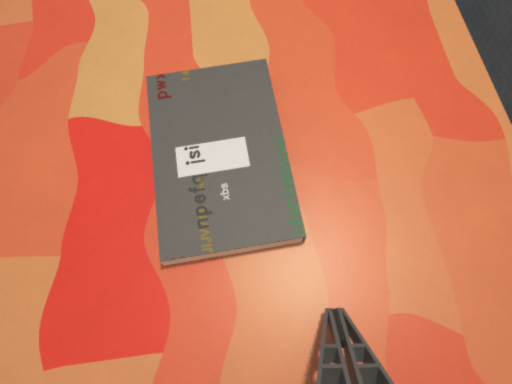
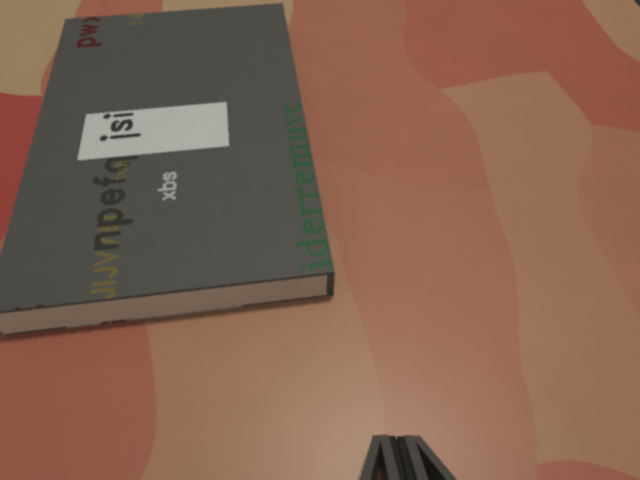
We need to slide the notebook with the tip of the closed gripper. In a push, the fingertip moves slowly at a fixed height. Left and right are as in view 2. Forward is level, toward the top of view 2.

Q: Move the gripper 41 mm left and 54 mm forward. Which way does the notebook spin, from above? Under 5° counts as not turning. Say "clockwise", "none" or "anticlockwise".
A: none
